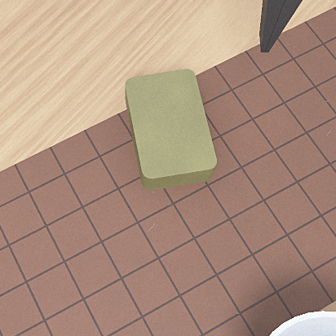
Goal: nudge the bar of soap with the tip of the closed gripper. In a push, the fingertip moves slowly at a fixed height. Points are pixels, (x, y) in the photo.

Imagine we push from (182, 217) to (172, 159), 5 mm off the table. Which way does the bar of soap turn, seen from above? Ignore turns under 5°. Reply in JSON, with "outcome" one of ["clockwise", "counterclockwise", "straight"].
{"outcome": "straight"}
